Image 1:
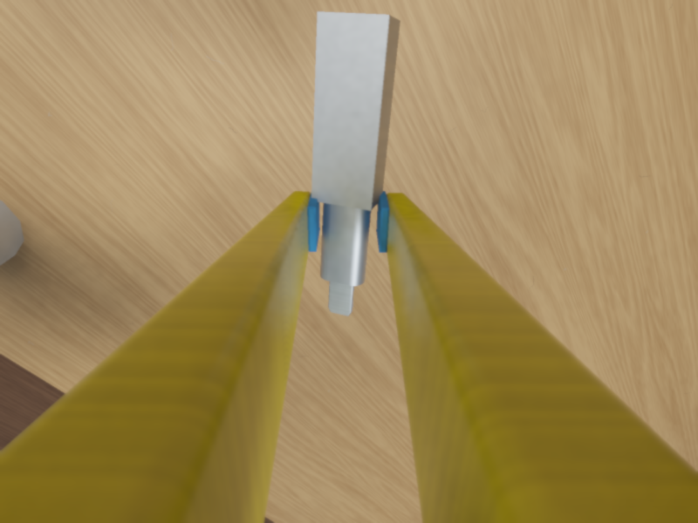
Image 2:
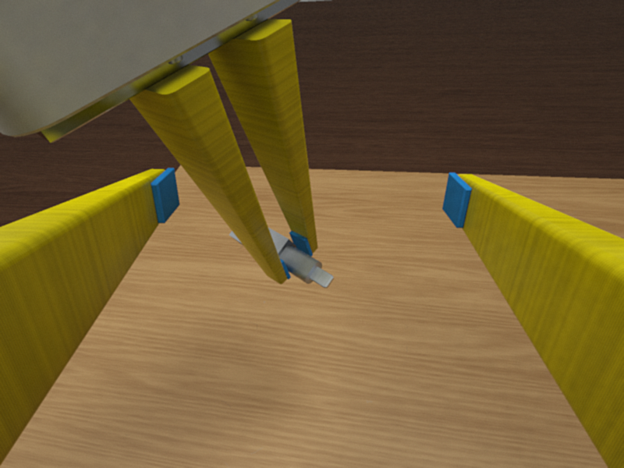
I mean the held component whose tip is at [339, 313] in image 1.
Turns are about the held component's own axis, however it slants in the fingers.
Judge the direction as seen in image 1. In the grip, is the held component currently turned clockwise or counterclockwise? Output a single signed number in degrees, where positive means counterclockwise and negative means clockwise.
-18

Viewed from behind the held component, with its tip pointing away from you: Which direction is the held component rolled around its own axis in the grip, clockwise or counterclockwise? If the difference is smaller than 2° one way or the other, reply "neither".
Clockwise

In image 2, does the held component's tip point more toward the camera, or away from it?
Toward
